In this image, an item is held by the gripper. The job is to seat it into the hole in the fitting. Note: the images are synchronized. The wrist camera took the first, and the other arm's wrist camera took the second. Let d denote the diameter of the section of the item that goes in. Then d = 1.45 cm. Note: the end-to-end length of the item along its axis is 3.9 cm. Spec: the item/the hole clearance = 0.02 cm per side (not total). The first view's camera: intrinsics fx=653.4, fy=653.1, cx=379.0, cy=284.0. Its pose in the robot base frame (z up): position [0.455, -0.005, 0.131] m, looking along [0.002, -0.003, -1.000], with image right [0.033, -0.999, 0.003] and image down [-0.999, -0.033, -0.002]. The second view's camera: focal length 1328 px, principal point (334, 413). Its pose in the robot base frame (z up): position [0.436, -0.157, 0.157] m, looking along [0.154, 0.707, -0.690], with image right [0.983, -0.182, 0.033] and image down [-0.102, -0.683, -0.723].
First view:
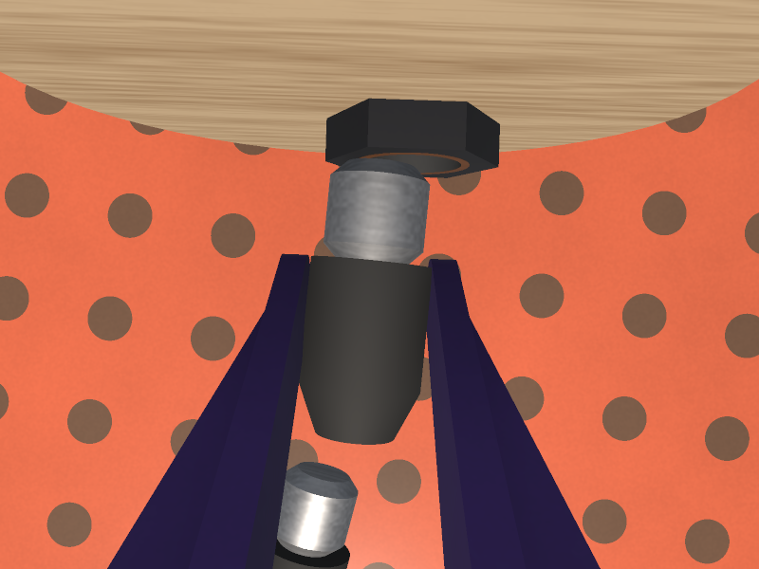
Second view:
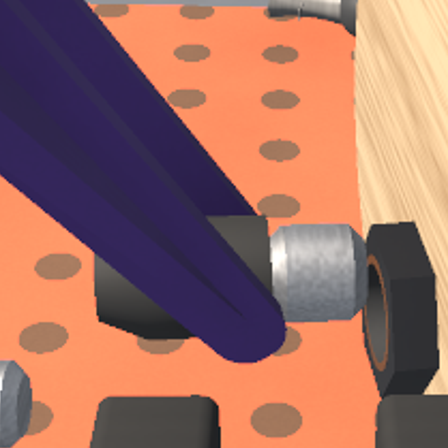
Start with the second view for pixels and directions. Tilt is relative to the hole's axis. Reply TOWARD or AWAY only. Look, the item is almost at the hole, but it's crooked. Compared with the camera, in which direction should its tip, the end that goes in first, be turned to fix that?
AWAY

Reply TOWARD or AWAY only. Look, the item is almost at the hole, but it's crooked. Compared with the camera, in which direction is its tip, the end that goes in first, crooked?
TOWARD

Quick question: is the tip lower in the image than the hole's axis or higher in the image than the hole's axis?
higher

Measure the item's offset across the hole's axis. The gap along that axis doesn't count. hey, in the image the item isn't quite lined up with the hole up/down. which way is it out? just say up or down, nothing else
up

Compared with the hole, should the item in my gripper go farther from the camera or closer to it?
It should go closer to the camera.

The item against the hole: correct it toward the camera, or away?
toward the camera

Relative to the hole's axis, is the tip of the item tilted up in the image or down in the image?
down

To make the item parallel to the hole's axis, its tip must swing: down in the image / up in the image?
up
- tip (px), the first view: (381, 165)
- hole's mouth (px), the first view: (412, 164)
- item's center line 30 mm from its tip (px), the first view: (360, 373)
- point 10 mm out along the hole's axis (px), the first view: (409, 230)
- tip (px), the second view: (363, 271)
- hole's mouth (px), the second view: (375, 313)
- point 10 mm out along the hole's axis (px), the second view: (309, 319)
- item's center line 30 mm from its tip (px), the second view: (158, 279)
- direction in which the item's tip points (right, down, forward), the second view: [0.99, -0.05, 0.11]
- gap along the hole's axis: 1.2 mm
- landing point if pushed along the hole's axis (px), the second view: (371, 270)
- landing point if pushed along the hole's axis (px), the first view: (381, 157)
